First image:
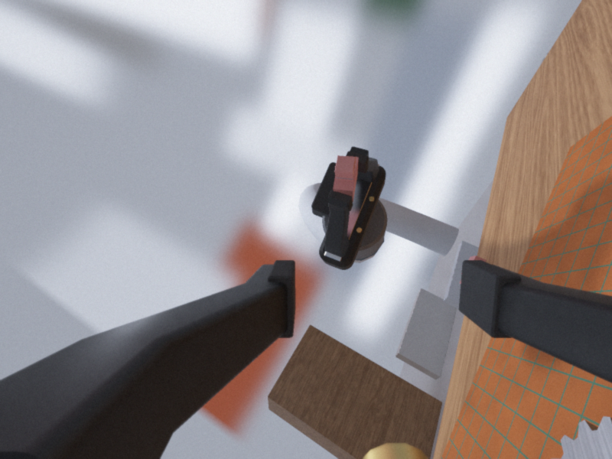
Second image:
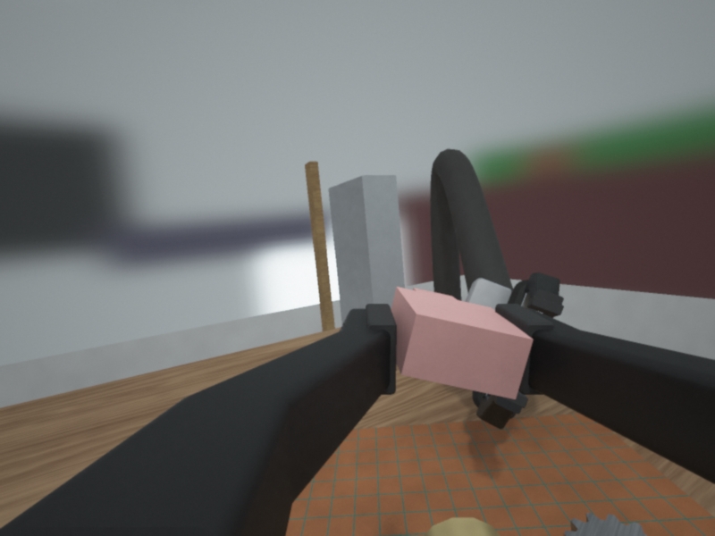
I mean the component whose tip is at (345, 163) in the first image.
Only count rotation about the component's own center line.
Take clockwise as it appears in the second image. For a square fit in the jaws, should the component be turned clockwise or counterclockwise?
Counterclockwise
